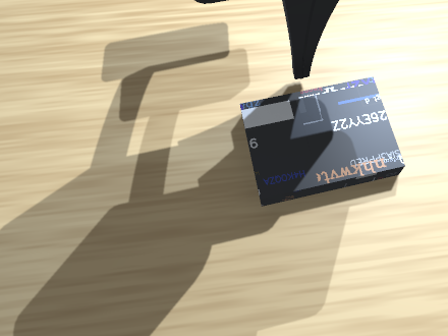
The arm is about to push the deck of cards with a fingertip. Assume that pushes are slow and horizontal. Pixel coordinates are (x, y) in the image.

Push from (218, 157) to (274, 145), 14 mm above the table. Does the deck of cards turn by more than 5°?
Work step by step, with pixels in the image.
In the image, it goes mostly right.
The center of mass is at (319, 139).
The push's line passes through the center of mass.
Pushing right, through the center of mass, slides it with almost no turn.
Answer: No.
